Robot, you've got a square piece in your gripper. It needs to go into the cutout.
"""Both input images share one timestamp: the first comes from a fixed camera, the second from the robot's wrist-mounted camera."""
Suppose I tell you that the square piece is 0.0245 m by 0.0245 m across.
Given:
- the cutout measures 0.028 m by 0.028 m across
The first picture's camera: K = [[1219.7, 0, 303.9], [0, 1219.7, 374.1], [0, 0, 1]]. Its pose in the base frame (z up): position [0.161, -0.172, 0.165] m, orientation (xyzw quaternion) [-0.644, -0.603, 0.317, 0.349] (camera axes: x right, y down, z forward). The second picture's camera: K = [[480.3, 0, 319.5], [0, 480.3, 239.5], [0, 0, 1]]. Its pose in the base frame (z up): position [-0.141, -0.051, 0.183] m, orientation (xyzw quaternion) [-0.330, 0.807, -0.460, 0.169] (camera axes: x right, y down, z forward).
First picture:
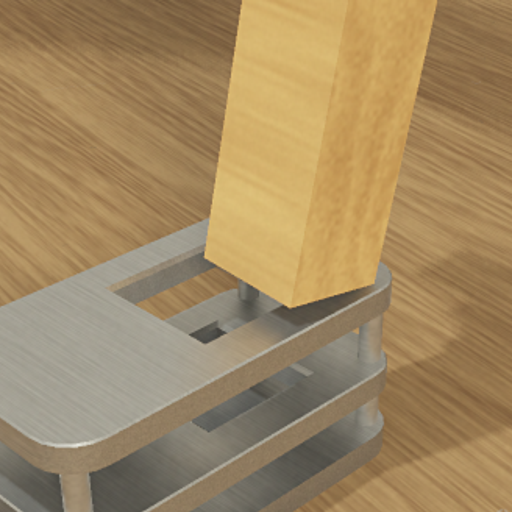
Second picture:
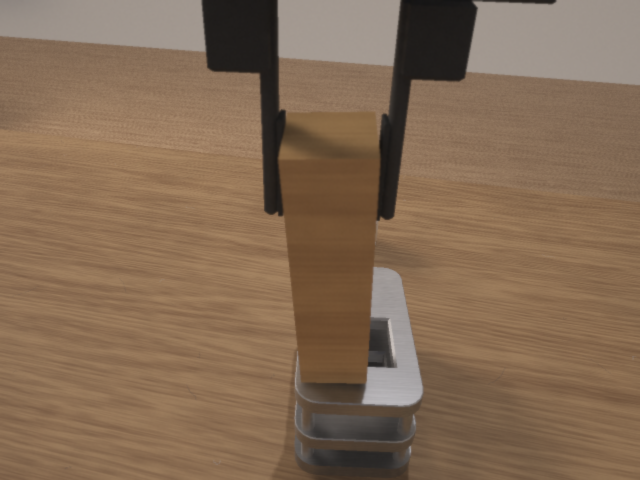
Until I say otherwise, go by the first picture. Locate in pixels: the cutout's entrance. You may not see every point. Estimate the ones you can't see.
(210, 288)
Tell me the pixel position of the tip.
(289, 270)
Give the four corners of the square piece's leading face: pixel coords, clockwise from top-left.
(204, 257), (289, 237), (374, 283), (290, 308)
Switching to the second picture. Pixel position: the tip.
(334, 355)
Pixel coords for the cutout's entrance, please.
(357, 339)
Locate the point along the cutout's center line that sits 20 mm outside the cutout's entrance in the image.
(361, 302)
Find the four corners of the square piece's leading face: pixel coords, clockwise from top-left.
(305, 330), (364, 330), (366, 383), (301, 382)
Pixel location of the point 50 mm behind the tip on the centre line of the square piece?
(332, 264)
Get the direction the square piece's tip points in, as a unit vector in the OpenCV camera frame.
[0.03, 0.75, 0.66]
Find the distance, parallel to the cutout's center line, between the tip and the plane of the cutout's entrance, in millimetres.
3.0 mm
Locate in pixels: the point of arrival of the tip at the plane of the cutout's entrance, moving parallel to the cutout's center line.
(333, 360)
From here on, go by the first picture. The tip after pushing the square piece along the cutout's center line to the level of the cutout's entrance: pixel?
(289, 283)
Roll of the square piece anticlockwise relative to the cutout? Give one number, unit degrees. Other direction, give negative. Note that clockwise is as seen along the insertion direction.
-1
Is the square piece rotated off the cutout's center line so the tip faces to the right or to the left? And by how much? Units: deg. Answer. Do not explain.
left, 10°
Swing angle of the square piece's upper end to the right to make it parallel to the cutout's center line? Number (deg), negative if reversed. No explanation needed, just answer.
-10
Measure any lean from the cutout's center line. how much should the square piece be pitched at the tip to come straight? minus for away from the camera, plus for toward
-5°
